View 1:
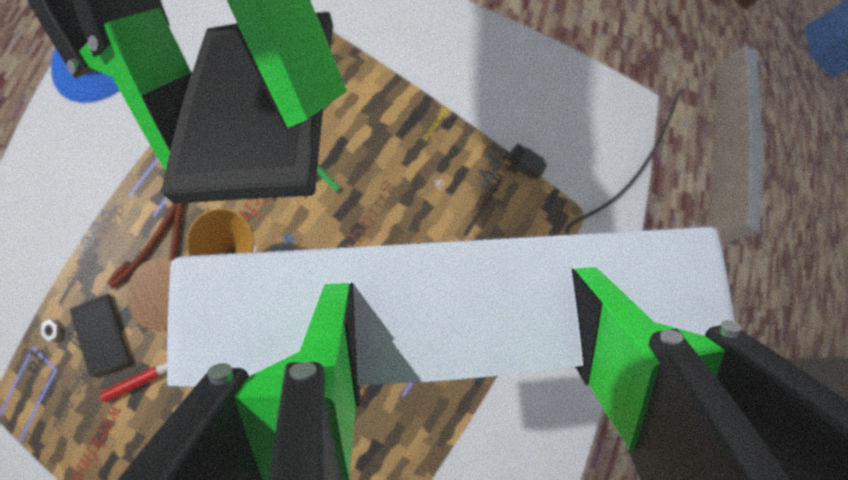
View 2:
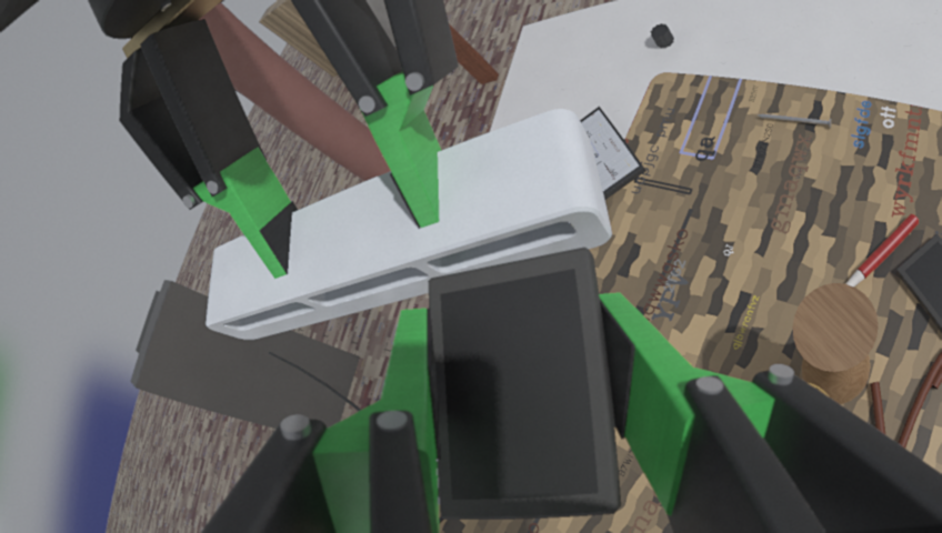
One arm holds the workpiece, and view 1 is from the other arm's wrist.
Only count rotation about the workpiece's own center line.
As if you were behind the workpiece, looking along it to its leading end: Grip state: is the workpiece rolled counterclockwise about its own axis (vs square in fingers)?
Yes
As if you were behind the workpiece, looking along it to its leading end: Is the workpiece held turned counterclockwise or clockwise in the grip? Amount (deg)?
25.3° counterclockwise
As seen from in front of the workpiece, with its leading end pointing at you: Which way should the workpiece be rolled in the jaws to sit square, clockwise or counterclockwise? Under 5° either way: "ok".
Counterclockwise
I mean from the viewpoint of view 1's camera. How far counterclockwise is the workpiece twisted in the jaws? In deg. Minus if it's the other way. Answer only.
-25.3
